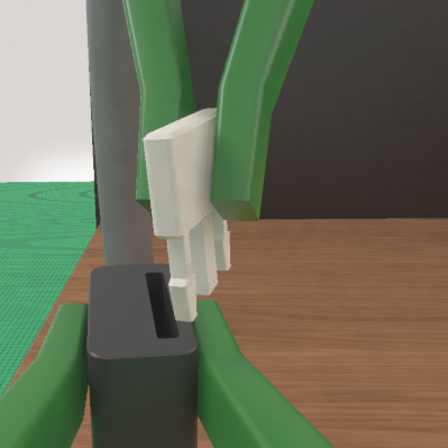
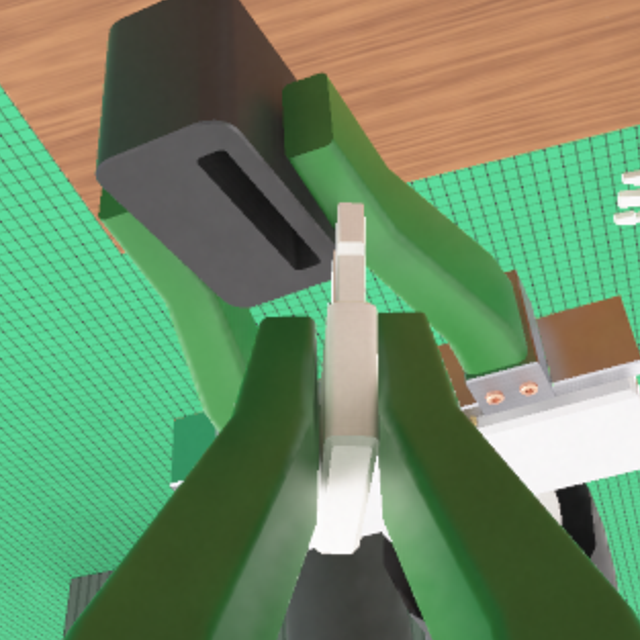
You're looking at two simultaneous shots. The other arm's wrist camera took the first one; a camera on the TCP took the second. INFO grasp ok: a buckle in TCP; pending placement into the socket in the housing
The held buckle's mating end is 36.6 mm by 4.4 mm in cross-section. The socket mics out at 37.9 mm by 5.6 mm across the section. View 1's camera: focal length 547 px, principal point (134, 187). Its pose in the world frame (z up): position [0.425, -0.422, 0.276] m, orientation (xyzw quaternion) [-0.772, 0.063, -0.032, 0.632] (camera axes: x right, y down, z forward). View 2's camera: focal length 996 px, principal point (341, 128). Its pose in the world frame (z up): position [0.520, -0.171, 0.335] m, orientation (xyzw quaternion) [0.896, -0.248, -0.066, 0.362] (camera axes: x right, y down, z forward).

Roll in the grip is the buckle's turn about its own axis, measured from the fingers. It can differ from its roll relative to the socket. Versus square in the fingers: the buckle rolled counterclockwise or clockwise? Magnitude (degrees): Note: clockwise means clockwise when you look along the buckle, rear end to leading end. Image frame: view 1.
clockwise, 5°

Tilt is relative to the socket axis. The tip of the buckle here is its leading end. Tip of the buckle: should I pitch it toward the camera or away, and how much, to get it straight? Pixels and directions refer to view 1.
Away, 2°

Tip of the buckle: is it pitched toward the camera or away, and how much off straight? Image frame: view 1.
Toward, 2°

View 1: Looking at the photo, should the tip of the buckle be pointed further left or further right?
It should be pointed further left.

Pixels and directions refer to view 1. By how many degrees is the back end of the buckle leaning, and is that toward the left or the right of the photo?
6°, toward the left.

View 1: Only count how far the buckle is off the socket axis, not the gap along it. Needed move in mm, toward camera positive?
-8.7 mm

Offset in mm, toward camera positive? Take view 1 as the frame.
8.7 mm

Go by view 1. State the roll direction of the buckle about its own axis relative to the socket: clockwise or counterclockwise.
clockwise

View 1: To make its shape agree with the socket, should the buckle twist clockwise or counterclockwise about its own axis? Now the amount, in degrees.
counterclockwise, 28°

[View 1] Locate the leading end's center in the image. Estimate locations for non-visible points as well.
(205, 290)

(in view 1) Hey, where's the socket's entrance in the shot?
(160, 301)

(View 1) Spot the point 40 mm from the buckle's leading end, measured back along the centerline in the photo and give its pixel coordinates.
(190, 134)

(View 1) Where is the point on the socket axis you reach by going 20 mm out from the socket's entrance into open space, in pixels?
(159, 233)

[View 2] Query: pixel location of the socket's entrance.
(263, 214)

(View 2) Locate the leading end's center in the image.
(344, 261)

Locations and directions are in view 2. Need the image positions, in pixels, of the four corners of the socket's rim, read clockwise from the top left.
(193, 160), (223, 148), (323, 262), (296, 271)

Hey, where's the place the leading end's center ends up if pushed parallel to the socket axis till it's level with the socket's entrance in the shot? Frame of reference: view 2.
(340, 225)

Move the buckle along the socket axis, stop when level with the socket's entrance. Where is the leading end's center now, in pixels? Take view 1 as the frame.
(205, 318)

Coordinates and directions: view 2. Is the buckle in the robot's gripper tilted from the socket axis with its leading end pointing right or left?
right

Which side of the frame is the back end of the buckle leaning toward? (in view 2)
Left
